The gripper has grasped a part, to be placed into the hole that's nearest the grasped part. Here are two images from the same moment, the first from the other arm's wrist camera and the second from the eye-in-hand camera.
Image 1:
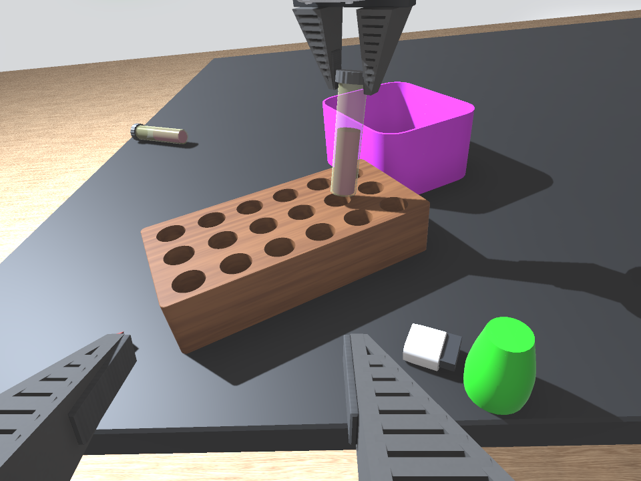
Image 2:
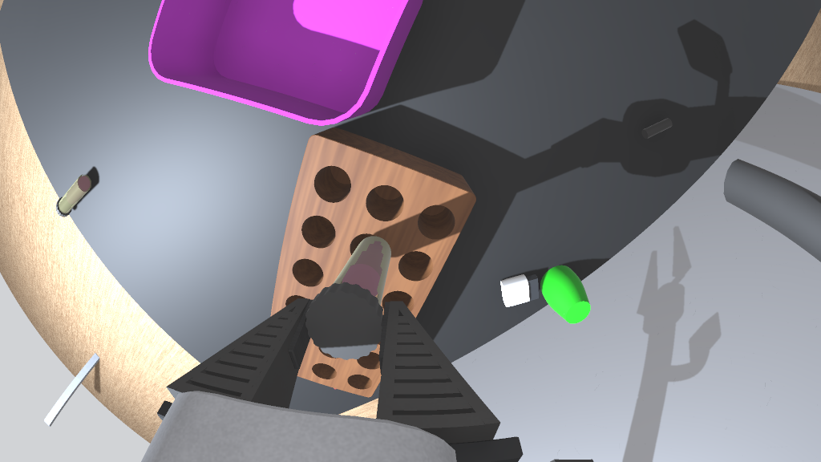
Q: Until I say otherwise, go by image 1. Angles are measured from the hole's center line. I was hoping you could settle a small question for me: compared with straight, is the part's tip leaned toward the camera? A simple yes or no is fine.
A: Yes
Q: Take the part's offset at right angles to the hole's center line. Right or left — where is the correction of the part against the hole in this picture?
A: Left
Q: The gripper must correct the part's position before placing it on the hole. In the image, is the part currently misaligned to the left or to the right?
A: To the right
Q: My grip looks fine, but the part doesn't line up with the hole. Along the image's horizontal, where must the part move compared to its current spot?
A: To the left of it.
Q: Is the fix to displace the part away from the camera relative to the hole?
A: Yes
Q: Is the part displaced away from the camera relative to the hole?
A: No
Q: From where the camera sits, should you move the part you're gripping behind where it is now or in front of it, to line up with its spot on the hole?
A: Behind
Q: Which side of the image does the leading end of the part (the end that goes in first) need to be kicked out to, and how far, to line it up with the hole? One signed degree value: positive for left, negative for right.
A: -8.6°
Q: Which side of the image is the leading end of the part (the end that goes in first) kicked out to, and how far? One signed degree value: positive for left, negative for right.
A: 8.6°
